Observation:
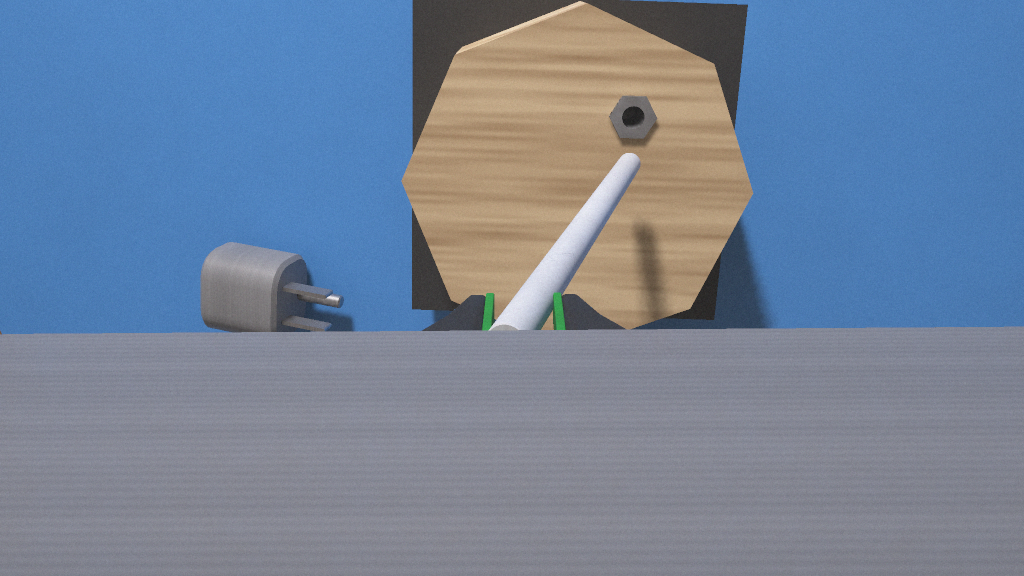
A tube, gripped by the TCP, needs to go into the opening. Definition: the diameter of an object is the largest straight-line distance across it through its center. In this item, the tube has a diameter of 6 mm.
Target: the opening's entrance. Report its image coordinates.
(633, 117)

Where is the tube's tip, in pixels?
(629, 163)

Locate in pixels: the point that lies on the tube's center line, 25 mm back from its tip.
(617, 181)

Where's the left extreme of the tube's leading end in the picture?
(618, 163)

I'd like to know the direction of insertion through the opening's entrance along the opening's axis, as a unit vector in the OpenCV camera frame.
[0.01, -0.31, 0.95]

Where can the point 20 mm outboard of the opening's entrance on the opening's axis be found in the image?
(642, 128)

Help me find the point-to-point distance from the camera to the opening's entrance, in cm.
26.5 cm

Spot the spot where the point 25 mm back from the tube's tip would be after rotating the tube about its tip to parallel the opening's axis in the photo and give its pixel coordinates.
(640, 182)

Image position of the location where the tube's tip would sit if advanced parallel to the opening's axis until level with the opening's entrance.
(625, 157)

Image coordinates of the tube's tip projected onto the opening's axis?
(637, 122)

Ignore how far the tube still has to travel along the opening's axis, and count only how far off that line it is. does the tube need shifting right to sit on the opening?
yes

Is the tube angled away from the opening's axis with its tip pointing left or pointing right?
right

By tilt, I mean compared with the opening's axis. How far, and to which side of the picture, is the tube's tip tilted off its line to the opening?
13.3° to the right

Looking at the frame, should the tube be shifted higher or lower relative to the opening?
Higher

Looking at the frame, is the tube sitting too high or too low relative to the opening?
Too low
